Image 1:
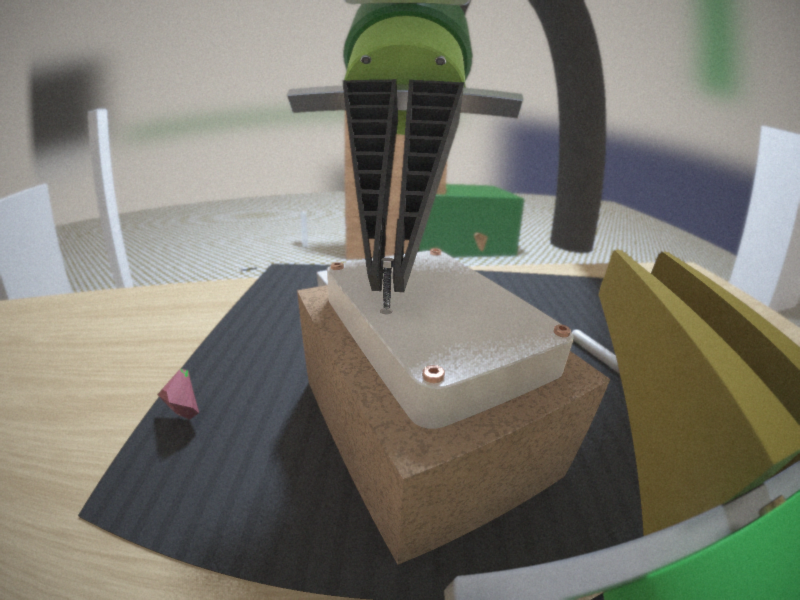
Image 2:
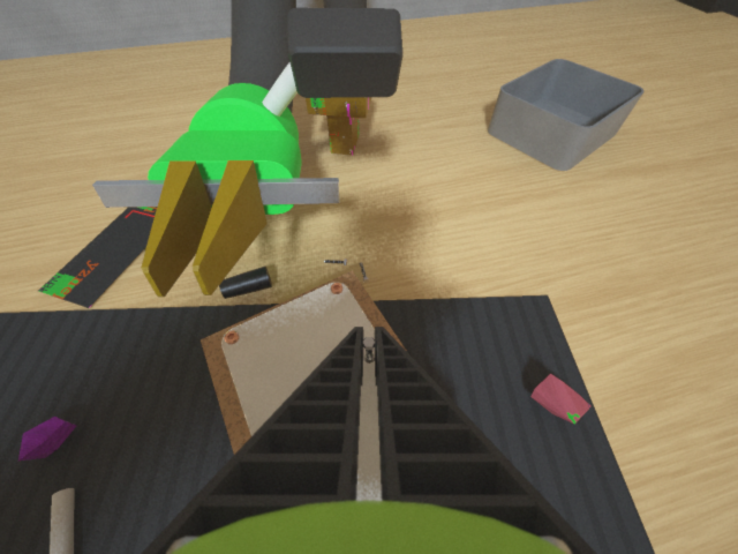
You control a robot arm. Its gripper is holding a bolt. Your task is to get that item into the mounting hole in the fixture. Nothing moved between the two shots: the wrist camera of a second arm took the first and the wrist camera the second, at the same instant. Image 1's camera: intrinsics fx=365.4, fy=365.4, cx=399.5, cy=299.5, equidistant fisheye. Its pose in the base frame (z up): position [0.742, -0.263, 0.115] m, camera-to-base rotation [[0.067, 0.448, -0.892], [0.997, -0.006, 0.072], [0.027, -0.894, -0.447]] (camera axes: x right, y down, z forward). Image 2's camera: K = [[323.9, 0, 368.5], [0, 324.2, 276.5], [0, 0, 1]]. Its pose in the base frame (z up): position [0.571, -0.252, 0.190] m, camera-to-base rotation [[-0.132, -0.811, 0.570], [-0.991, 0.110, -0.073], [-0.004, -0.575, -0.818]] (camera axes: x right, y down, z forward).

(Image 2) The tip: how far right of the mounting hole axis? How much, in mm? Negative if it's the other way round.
0.0
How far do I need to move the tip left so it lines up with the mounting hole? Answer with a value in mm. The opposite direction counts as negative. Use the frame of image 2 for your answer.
0.0
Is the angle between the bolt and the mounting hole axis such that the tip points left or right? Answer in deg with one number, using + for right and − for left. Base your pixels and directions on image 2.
0.7
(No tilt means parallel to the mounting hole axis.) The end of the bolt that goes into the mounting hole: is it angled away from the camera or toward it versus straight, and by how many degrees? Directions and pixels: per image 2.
Away from the camera, 3.0°
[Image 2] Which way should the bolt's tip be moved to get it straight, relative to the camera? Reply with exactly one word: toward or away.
toward
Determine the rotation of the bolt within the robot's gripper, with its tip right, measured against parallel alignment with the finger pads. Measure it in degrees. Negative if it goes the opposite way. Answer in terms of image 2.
0.9
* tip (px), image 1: [386, 307]
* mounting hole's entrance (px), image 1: [386, 311]
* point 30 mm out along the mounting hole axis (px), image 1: [387, 231]
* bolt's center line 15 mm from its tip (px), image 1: [387, 268]
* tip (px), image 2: [369, 357]
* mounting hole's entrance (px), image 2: [369, 358]
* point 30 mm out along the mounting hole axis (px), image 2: [369, 328]
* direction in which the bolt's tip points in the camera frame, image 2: [0.02, 0.53, 0.85]
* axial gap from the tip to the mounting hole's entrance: 1.4 mm
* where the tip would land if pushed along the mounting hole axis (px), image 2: [369, 358]
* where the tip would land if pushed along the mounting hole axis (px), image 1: [386, 311]
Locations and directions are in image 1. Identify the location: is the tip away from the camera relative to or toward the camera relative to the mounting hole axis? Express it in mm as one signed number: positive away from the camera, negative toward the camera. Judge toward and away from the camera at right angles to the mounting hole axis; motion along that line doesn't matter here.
0.1
